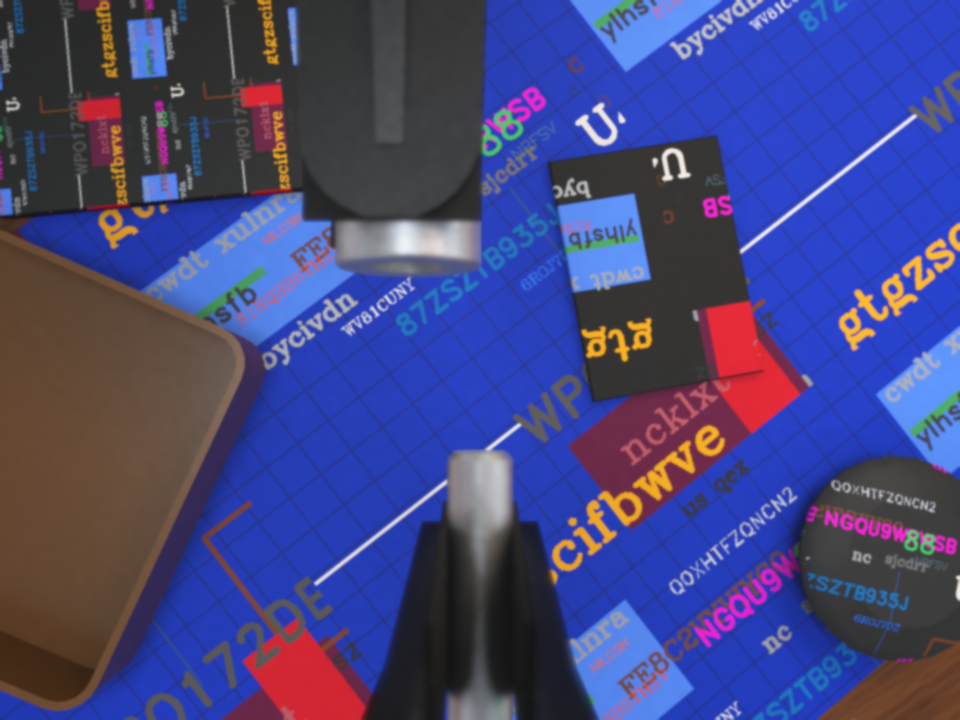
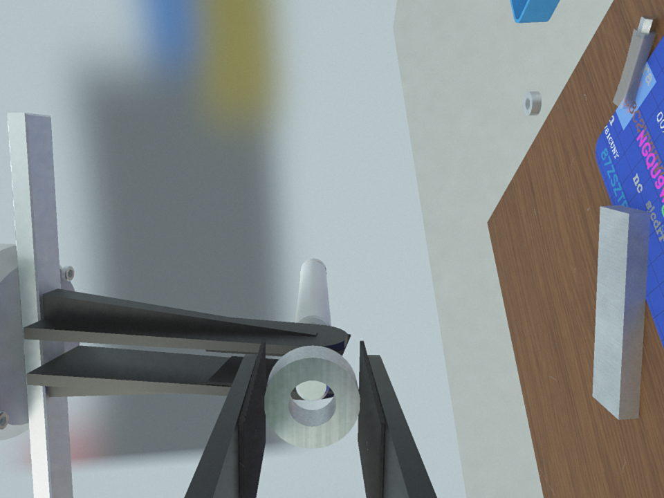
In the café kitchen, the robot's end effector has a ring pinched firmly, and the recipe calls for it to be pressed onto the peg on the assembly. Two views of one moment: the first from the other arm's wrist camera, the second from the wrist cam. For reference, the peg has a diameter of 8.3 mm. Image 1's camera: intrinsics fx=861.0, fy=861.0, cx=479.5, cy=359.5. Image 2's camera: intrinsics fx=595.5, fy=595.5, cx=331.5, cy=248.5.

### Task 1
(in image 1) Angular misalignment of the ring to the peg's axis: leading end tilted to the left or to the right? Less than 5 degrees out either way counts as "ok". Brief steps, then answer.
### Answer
Leading end at (408, 267)
10 mm back along its center line: (408, 188)
If it were straight, that would be at (408, 188)
The difference has a component of 0.0 px to the left
At about 7.94 px/mm, that's 0.0 / 7.94 = 0.0 mm
Its back end leans asin(0.0 / 10) = 0° that way
Final answer: ok
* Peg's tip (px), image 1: (479, 451)
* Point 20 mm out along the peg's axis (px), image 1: (479, 291)
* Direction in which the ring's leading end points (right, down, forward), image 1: [0.00, 1.00, -0.04]
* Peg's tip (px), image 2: (312, 386)
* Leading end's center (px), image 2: (312, 388)
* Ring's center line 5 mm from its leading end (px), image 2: (312, 398)
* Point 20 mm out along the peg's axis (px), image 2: (312, 423)
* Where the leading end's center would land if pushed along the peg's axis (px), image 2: (312, 351)
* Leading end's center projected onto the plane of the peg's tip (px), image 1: (408, 451)
